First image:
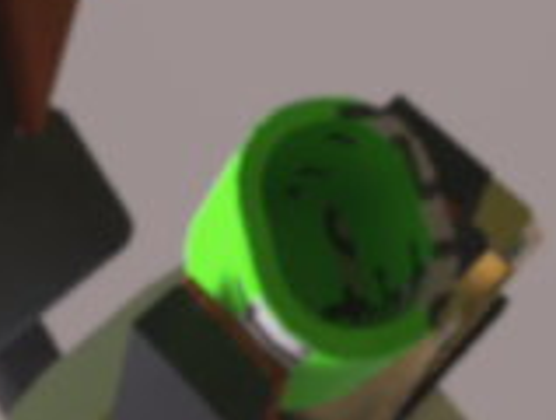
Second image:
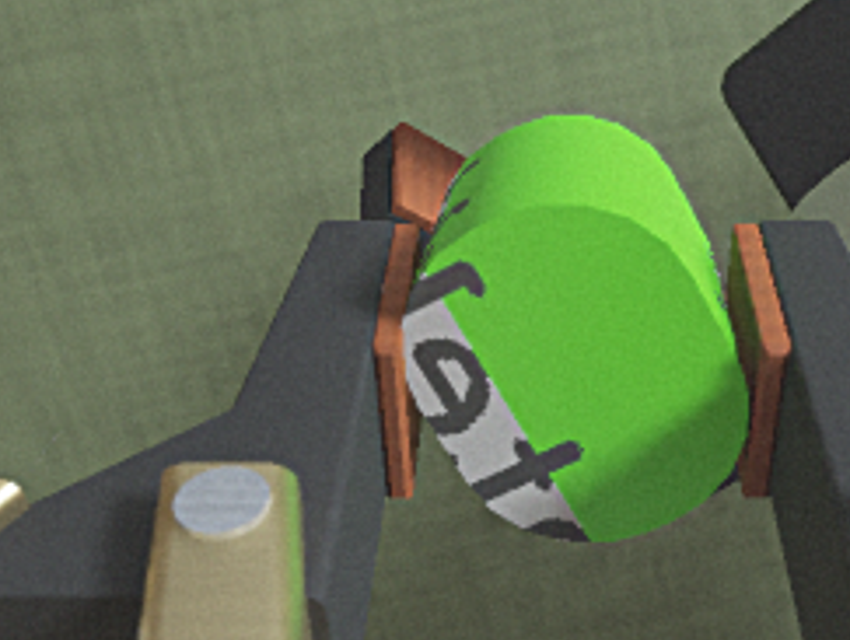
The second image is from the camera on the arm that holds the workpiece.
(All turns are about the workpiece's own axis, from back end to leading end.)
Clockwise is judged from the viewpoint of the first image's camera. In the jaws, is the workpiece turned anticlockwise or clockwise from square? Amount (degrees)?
Clockwise, 28.5°
